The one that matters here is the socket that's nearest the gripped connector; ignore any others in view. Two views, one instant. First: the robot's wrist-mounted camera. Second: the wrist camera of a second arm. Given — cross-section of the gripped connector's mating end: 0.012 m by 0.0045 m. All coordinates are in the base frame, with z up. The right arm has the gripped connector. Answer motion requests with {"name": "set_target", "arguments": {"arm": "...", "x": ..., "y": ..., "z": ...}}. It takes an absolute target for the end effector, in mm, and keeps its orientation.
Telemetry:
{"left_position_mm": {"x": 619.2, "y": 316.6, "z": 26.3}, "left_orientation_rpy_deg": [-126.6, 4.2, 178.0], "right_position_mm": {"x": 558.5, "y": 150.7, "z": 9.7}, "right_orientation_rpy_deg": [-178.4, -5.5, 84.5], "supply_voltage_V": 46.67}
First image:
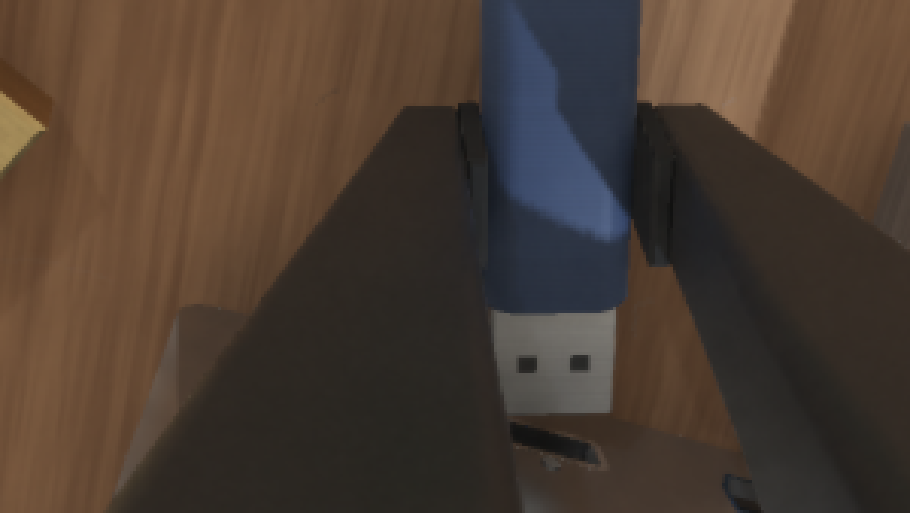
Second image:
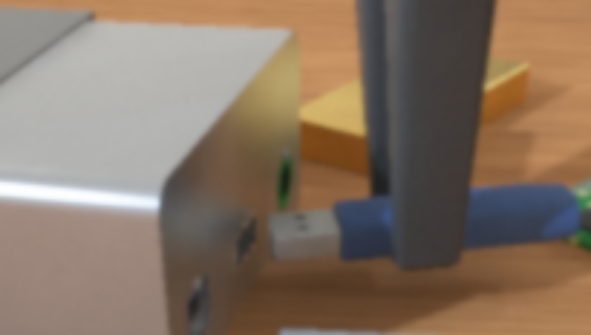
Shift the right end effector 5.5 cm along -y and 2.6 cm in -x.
{"name": "set_target", "arguments": {"arm": "right", "x": 532.5, "y": 95.7, "z": 9.7}}
